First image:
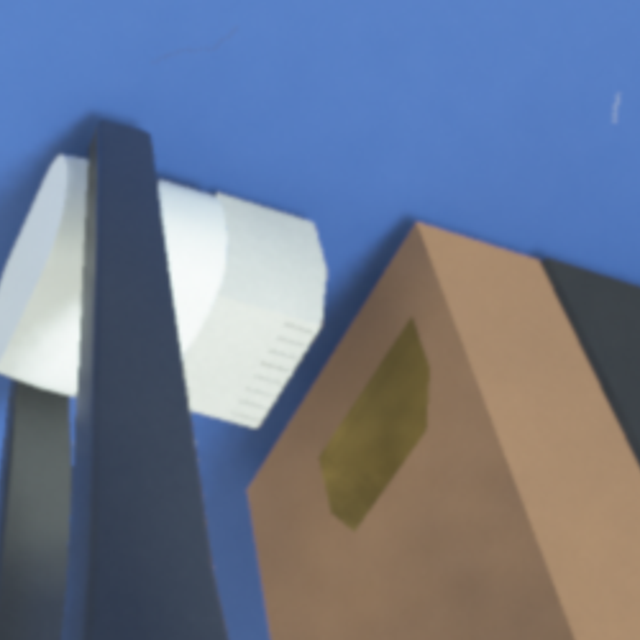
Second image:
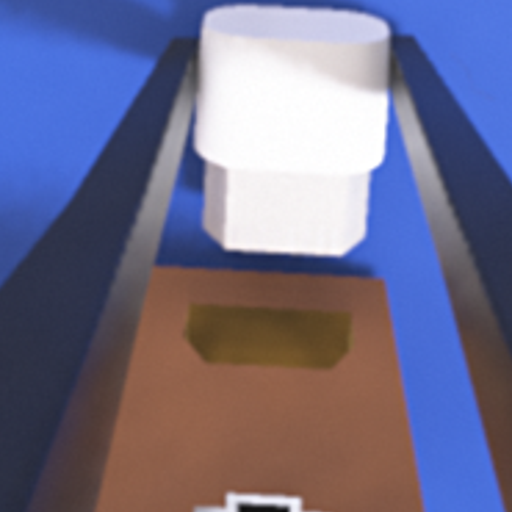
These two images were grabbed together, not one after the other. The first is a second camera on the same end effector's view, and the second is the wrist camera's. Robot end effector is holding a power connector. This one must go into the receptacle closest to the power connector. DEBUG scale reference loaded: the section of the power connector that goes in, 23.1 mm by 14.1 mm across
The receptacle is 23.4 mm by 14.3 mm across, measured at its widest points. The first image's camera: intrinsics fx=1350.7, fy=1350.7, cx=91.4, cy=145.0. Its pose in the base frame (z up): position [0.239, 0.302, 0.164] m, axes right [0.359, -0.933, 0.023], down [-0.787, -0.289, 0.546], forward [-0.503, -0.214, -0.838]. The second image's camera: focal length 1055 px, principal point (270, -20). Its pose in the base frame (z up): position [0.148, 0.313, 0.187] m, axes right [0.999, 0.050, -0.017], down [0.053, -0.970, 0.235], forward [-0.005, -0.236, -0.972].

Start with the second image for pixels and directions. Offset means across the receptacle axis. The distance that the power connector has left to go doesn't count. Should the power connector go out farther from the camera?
No
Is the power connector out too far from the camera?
Yes
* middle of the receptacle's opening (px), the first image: (375, 434)
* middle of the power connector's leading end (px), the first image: (280, 336)
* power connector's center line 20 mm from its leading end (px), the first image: (119, 289)
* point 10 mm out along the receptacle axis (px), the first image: (294, 411)
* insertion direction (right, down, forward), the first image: [0.93, 0.29, 0.21]
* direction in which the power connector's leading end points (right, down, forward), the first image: [0.93, 0.29, 0.22]
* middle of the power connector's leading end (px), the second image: (283, 229)
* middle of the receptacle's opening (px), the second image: (269, 335)
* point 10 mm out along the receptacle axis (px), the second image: (272, 269)
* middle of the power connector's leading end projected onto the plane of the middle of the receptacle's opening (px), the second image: (279, 295)
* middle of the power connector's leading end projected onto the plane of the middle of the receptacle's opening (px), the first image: (363, 359)
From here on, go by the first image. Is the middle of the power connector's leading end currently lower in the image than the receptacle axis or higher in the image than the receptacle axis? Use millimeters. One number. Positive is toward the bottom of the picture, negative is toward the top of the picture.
-8
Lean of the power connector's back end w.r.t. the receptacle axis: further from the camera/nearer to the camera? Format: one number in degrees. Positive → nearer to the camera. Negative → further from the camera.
0
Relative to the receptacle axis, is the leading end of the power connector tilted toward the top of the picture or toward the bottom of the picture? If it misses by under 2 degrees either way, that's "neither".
neither
